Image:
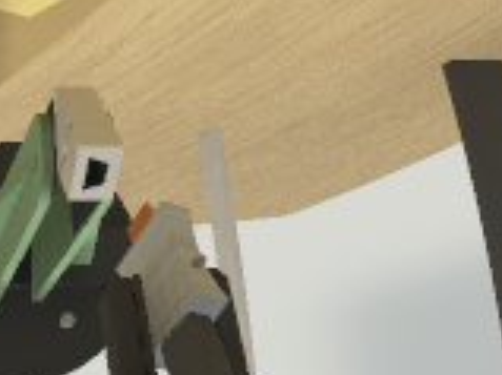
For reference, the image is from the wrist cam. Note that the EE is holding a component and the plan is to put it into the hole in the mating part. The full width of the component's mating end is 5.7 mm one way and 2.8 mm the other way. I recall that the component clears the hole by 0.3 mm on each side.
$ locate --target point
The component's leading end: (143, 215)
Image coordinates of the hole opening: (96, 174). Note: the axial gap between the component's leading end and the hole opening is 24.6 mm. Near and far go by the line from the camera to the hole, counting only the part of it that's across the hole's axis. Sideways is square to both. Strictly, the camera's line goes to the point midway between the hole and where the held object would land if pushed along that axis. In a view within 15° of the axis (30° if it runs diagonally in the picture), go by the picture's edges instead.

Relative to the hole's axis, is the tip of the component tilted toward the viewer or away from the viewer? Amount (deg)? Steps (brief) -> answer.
If it were straight, the component would be seen about 41° from end-on
It's seen about 39° from end-on
Its back end leans 41 - 39 = 2° toward the viewer, so its tip points away from the viewer
So: 2° away
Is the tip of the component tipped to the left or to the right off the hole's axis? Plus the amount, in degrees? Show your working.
Tip at (143, 215)
30 mm back along its center line: (191, 349)
If it were straight, that would be at (205, 348)
The difference has a component of 13.6 px to the left
At about 8.15 px/mm, that's 13.6 / 8.15 = 1.7 mm
Its back end leans asin(1.7 / 30) = 3° that way, so its tip points to the right
So: 3° right
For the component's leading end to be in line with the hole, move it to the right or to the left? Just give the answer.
left
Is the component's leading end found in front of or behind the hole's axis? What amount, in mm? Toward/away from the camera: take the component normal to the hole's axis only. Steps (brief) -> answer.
Tip at (143, 215), hole at (96, 174)
Gap along the axis ≈ 24.6 mm
Pushed straight in, it lands at (105, 134)
Its miss has a component of 31.8 px toward the viewer
Scale that way ≈ 4.43 px/mm
Offset = 31.8 / 4.43 = 7.2 mm
So: 7.2 mm in front
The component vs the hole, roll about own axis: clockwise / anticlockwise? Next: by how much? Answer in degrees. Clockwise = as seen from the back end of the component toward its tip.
Hard to tell from this view: somewhere between 45° clockwise and 15° clockwise. A closer look or another angle would help.
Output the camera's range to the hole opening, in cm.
16.2 cm
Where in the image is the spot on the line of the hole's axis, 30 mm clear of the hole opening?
(140, 279)
